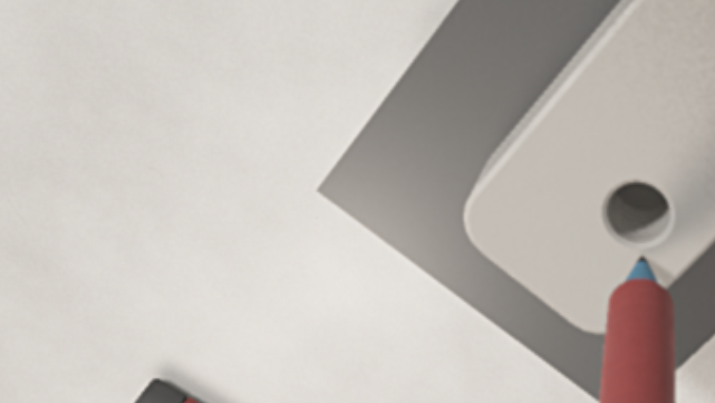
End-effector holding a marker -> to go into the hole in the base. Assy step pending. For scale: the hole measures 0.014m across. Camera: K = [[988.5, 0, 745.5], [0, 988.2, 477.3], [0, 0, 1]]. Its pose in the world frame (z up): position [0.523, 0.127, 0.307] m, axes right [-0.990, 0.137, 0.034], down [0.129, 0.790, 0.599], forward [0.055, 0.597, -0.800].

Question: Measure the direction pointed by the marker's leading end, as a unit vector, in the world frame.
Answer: [0.03, -0.02, -1.00]

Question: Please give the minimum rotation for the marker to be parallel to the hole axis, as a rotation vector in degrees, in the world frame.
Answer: [1, 2, 0]

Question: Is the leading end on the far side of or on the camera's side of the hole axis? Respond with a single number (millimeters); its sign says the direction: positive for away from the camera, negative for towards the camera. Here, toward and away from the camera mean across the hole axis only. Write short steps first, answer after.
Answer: Leading end at (642,258), hole at (638,214)
Gap along the axis ≈ 1.3 mm
Pushed straight in, it lands at (642,256)
Its miss has a component of 40.1 px away from the camera
Scale that way ≈ 4.24 px/mm
Offset = 40.1 / 4.24 = 9.5 mm
Answer: +9.5

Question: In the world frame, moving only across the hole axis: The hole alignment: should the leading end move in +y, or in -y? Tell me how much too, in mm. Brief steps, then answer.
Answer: Move right ≈ -2.1 mm, along [-0.95, 0.32, 0.00]
Move away from the camera ≈ -9.5 mm, along [0.32, 0.95, 0.00]
y: -2.1 × 0.32 + -9.5 × 0.95 = -9.7 mm
Answer: -y, 9.7 mm

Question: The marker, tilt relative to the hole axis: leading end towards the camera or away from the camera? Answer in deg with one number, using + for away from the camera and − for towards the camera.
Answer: 0

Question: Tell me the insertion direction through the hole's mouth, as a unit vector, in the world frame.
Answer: [0.00, 0.00, -1.00]

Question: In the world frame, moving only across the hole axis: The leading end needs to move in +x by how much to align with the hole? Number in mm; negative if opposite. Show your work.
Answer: Move right ≈ -2.1 mm, along [-0.95, 0.32, 0.00]
Move away from the camera ≈ -9.5 mm, along [0.32, 0.95, 0.00]
x: -2.1 × -0.95 + -9.5 × 0.32 = -1.0 mm
Answer: -1.0

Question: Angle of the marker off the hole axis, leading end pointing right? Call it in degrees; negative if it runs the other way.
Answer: -2

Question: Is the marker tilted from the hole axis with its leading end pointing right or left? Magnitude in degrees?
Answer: left, 2°
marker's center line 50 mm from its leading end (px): (638,376)
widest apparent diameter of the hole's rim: 65 px
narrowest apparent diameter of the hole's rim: 60 px
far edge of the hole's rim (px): (634,244)
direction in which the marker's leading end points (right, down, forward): [-0.07, -0.61, 0.79]
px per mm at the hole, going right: 4.6
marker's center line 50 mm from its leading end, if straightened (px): (628,373)
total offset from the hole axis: 9.7 mm
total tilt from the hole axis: 2°
